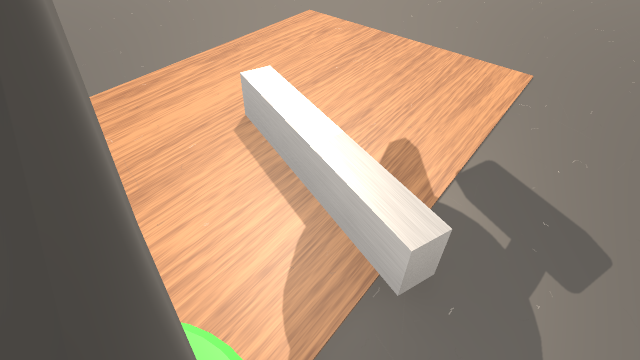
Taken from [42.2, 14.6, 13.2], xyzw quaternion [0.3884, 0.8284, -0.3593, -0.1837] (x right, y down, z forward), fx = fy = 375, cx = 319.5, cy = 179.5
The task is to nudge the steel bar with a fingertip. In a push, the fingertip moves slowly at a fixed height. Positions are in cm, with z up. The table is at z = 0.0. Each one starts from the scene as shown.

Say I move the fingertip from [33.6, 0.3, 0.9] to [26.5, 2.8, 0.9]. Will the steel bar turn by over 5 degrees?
Yes.

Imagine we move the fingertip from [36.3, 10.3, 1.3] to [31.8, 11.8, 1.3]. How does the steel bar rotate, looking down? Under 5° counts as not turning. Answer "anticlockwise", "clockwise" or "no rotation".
anticlockwise

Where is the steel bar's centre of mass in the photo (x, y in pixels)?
[320, 155]

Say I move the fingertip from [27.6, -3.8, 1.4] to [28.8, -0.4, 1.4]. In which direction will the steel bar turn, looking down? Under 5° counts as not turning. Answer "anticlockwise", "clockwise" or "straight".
straight

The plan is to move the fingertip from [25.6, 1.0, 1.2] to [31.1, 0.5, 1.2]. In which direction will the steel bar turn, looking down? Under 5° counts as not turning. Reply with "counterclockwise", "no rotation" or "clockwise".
counterclockwise

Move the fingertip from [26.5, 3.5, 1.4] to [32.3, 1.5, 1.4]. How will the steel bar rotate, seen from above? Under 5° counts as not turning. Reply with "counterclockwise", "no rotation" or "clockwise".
counterclockwise

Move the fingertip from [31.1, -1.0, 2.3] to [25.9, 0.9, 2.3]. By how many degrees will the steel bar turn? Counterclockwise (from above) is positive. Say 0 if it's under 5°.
-27

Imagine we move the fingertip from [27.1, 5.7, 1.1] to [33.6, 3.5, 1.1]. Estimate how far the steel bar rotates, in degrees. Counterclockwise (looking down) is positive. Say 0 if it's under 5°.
34

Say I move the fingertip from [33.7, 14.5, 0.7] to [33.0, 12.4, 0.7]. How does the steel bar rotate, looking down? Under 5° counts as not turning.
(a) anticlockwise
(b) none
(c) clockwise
b
